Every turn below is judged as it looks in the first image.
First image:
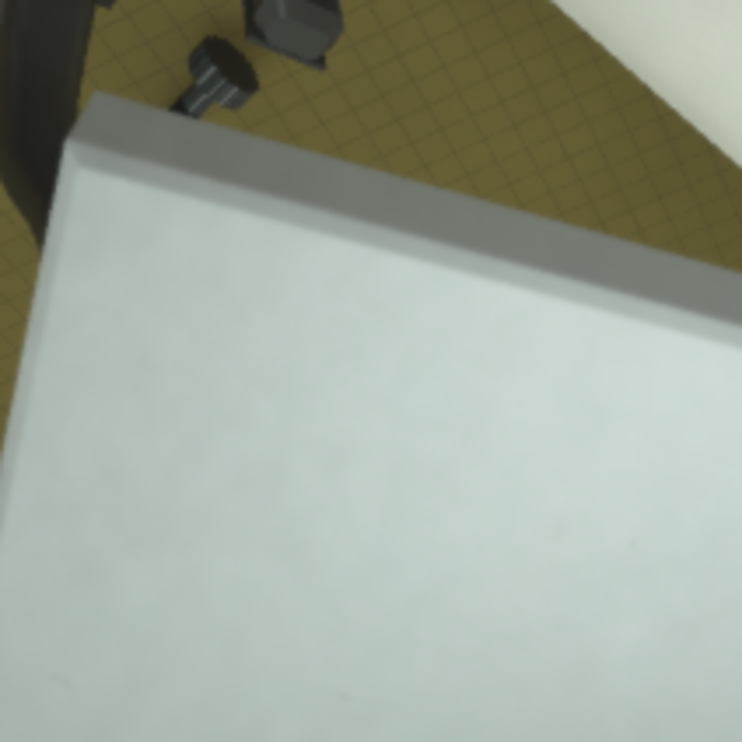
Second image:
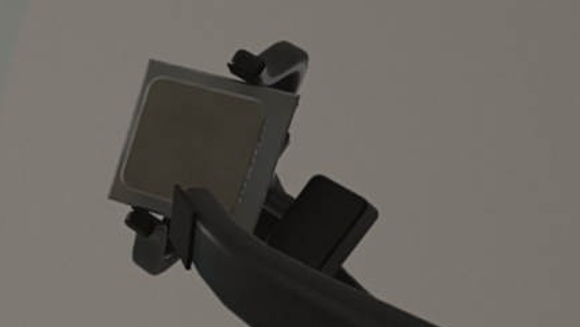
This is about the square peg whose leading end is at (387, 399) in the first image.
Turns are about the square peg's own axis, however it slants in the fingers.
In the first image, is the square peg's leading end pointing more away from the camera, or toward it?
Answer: Away
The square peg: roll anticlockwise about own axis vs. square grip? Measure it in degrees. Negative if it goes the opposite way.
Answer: -16.2
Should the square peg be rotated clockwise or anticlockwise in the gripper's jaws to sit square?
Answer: Anticlockwise
